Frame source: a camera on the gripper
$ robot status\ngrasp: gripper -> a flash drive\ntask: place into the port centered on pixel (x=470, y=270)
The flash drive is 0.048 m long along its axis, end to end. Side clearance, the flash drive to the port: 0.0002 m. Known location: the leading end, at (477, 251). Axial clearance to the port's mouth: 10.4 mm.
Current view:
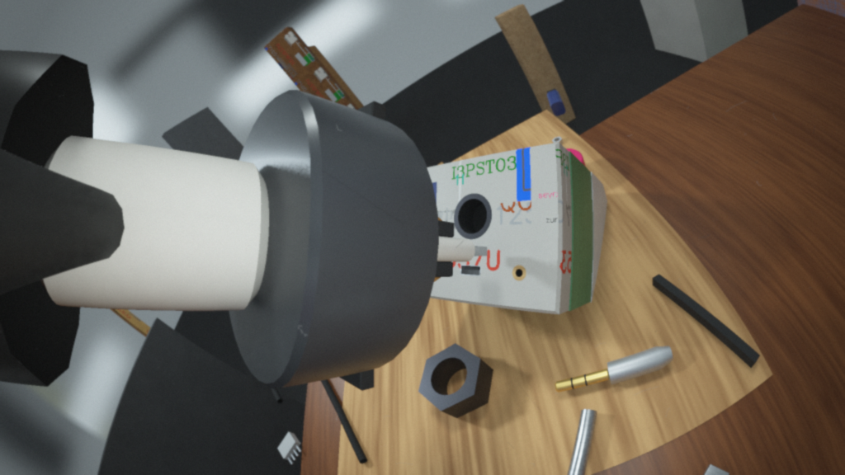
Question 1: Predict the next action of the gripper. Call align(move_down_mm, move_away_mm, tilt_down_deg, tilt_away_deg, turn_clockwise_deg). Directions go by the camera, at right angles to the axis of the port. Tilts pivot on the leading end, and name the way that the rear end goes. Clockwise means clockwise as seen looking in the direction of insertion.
align(9.7, 11.0, 0, 0, 0)
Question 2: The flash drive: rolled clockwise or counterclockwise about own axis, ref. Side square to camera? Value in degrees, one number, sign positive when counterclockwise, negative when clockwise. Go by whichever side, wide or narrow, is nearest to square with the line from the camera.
2.1
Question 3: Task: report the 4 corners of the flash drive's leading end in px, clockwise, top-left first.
(467, 246), (487, 246), (487, 256), (466, 255)
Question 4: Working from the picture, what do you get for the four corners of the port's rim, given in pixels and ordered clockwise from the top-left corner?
(461, 265), (480, 266), (479, 275), (460, 274)
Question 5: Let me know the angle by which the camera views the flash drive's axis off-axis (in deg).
34.2 degrees
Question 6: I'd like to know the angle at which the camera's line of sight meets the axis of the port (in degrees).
35.3 degrees
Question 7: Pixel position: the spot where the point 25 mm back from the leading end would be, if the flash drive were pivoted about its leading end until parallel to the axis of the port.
(443, 249)
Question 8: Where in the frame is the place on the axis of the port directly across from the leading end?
(458, 270)
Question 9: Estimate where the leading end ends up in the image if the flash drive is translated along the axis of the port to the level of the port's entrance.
(488, 252)
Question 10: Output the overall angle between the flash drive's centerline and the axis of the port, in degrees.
0.4 degrees
